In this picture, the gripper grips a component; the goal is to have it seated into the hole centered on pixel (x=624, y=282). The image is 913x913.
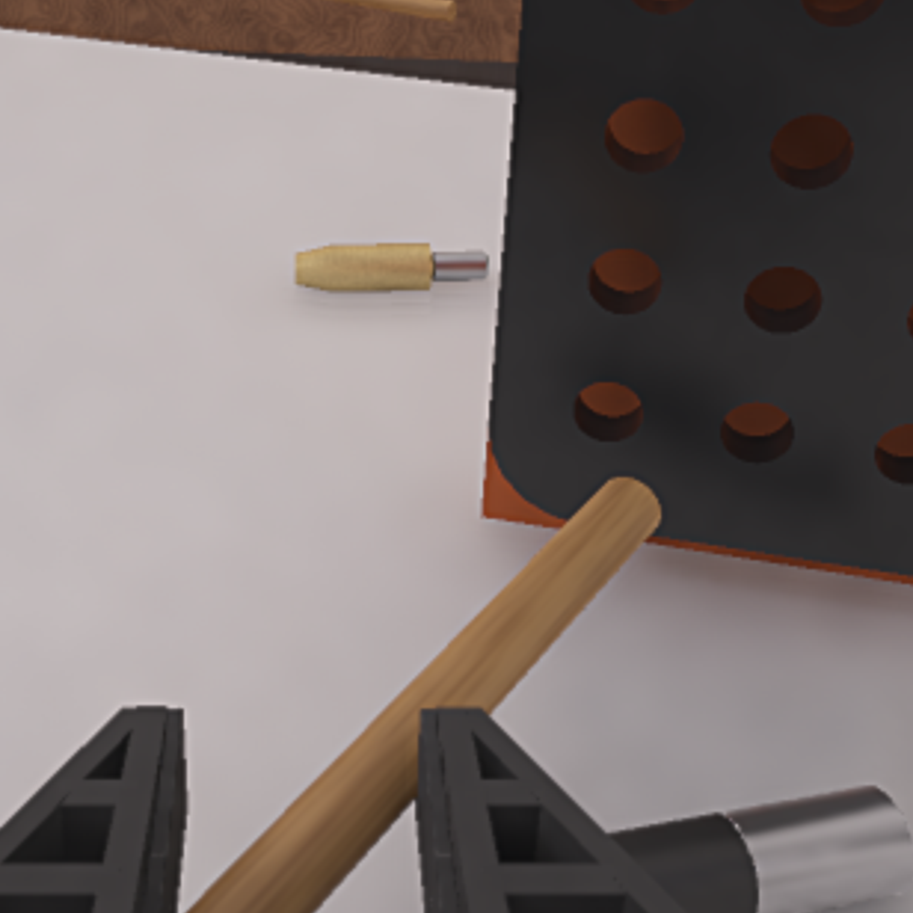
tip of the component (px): (630,506)
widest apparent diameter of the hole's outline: 74 px
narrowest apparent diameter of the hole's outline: 66 px
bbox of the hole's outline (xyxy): [587, 248, 662, 314]
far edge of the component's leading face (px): (626,532)
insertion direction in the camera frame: [0.26, -0.48, 0.84]
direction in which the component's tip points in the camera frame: [0.60, -0.41, 0.69]
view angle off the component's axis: 40°
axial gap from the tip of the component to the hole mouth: 30.0 mm
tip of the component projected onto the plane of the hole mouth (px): (648,360)
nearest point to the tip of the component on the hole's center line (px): (600,417)
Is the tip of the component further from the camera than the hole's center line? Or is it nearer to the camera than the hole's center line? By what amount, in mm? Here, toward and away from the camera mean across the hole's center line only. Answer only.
further, 9.2 mm
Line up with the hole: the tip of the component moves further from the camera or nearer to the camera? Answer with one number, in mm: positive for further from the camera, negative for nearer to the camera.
-9.2
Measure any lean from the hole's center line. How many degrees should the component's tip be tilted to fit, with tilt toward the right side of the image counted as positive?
-22°
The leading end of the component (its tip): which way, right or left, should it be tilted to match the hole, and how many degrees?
Left, 22°
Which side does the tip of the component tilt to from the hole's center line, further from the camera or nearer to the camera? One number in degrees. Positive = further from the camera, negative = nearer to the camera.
-2
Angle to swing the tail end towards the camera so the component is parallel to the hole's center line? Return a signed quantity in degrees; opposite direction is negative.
2
